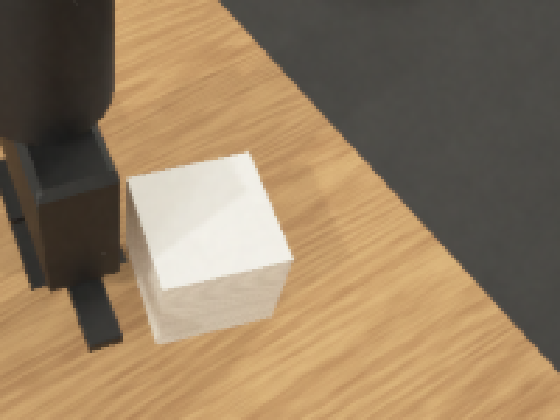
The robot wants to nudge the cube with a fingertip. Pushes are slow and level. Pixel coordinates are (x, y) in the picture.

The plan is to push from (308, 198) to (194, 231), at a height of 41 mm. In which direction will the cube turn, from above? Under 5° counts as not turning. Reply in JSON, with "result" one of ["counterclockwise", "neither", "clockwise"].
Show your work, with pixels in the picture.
In the picture, it goes mostly left.
The center of mass is at (202, 250). Projected to the push's height, it's at (206, 228).
The push's line passes through the center of mass.
Pushing left, through the center of mass, slides it with almost no turn.
Answer: {"result": "neither"}
